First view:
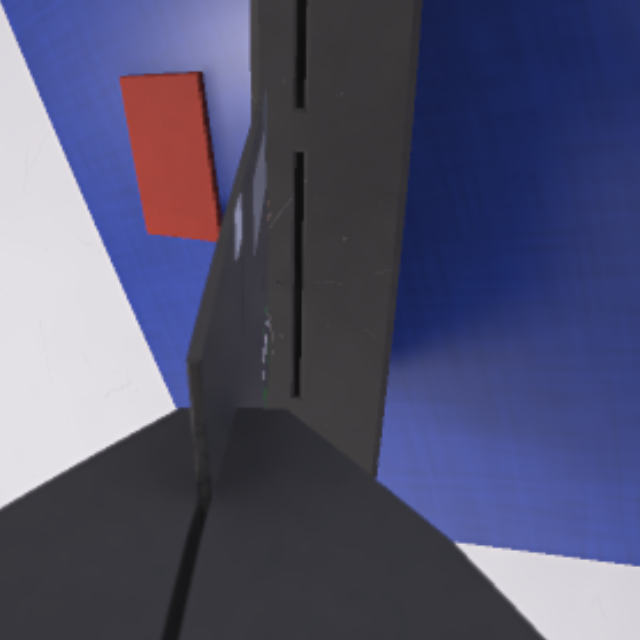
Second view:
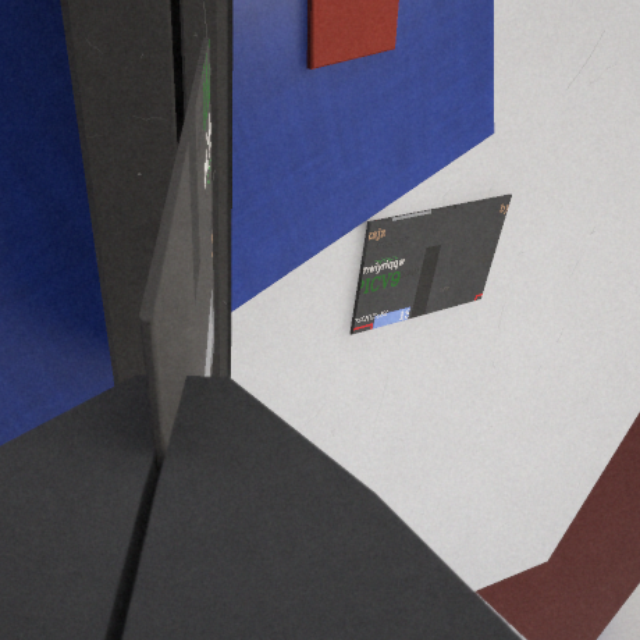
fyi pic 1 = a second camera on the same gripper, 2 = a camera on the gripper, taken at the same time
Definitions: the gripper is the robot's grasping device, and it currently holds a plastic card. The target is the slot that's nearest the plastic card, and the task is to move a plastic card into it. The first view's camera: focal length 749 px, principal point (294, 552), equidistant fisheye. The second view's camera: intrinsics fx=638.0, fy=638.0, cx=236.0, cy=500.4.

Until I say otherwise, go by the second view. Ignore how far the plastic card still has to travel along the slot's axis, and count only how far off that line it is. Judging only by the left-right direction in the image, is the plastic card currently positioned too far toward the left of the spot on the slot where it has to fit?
No

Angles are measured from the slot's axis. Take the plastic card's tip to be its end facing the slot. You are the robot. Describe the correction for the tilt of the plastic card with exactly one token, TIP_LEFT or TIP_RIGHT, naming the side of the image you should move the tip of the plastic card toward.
TIP_LEFT

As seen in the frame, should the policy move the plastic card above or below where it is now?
Above

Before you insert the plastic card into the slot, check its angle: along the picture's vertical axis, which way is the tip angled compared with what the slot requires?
Up

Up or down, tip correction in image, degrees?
Down 3°
